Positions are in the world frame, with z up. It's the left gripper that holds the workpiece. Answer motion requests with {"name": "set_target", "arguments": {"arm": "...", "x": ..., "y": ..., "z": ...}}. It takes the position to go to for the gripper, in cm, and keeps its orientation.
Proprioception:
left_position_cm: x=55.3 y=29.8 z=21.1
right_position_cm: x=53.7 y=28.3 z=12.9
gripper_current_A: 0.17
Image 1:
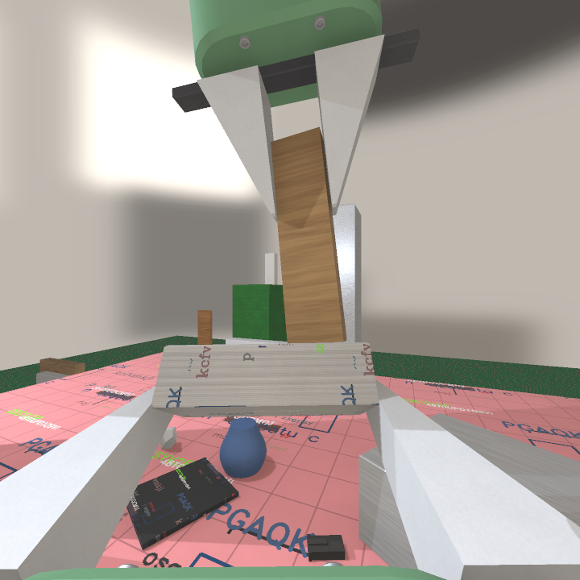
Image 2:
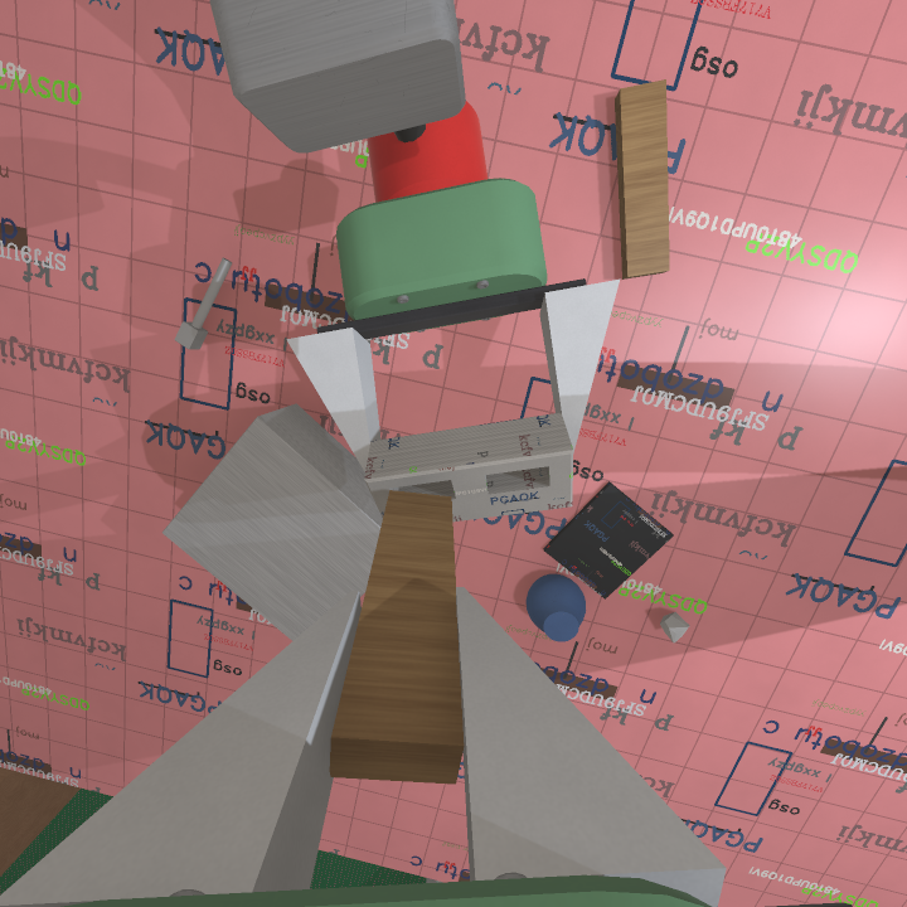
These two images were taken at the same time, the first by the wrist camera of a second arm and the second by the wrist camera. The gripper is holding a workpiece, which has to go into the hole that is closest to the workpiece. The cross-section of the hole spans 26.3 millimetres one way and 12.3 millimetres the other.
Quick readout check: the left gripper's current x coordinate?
55.3 cm
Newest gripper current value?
0.17 A
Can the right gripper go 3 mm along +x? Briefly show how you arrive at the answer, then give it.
Now at x=53.7 y=28.3 z=12.9
Move by x=0.3 y=0.0 z=0.0
x: 53.7 + 0.3 = 54.0
y: 28.3 + 0.0 = 28.3
z: 12.9 + 0.0 = 12.9
Answer: {"name": "set_target", "arguments": {"arm": "right", "x": 54.0, "y": 28.3, "z": 12.9}}
